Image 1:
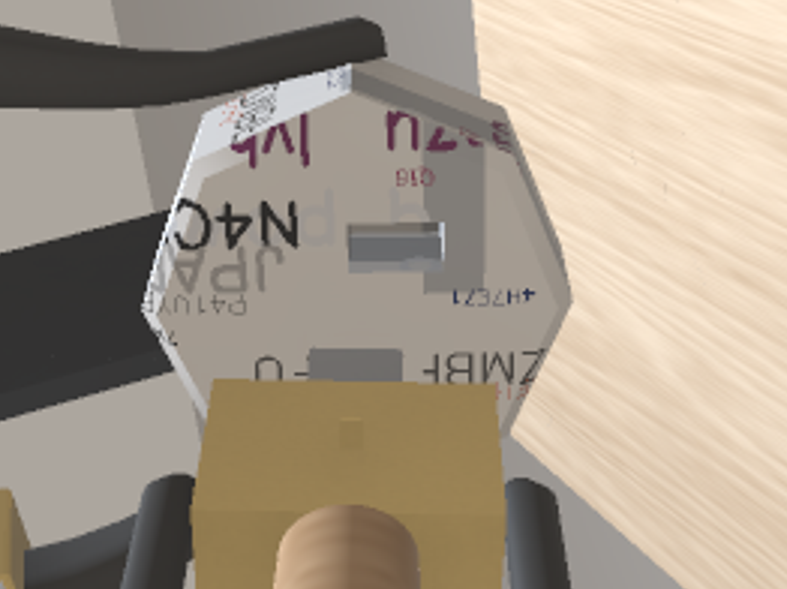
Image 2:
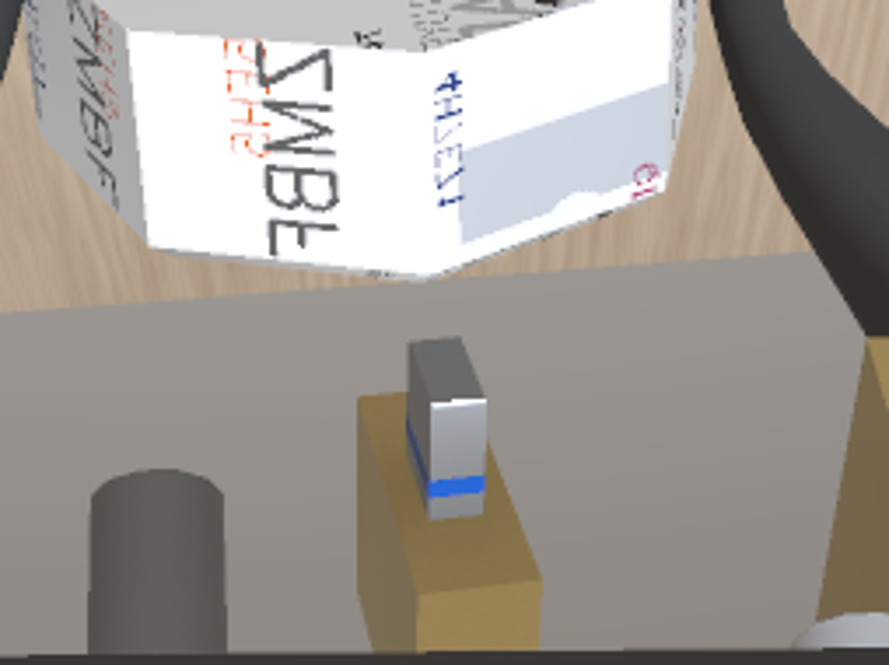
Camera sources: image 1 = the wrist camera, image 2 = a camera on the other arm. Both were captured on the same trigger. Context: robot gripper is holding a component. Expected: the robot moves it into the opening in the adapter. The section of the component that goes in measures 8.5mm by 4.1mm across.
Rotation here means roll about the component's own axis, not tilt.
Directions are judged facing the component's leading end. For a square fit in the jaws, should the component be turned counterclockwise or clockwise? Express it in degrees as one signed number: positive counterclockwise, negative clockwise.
0
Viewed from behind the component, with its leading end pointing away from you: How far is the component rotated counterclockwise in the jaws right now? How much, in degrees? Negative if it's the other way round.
0
